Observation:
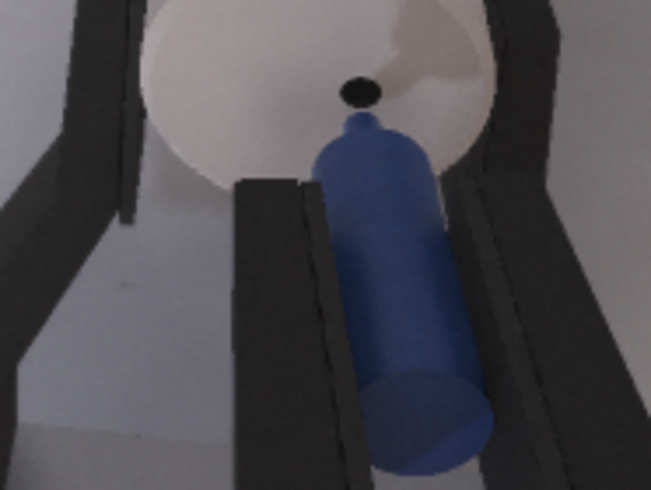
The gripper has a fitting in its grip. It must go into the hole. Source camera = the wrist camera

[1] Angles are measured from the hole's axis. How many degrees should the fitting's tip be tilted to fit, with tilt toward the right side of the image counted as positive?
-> 4°

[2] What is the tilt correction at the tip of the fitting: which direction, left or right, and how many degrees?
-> Right, 4°

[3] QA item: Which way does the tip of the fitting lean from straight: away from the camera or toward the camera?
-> The tip leans 5° away from the camera.

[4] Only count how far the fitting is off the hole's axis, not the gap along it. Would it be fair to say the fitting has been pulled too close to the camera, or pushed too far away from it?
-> pushed

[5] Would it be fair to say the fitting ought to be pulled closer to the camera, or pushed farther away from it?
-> pulled
